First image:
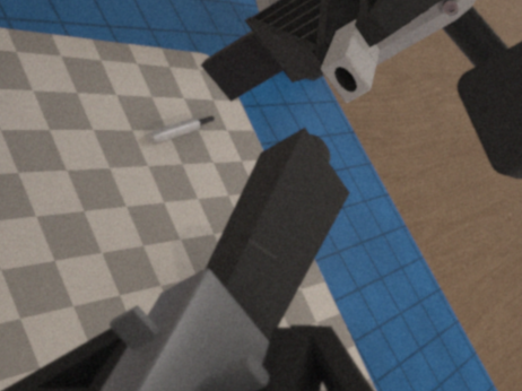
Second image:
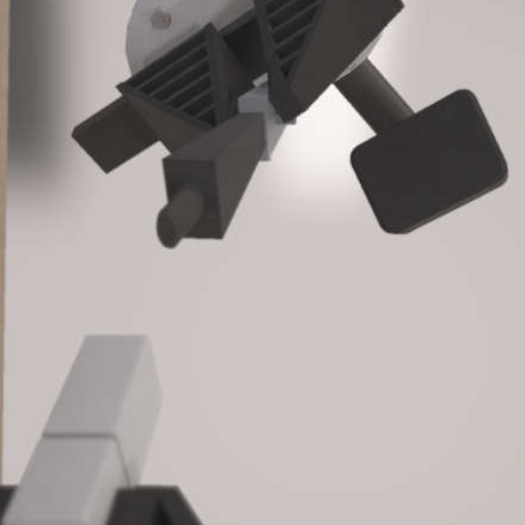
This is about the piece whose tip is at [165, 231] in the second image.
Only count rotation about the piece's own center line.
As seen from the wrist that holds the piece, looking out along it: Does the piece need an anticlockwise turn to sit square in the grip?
No

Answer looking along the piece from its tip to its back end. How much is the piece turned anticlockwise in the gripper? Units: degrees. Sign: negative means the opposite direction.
-30

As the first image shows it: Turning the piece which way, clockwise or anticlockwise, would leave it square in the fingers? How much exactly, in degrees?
30° clockwise

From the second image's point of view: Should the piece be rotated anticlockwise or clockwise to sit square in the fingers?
Anticlockwise
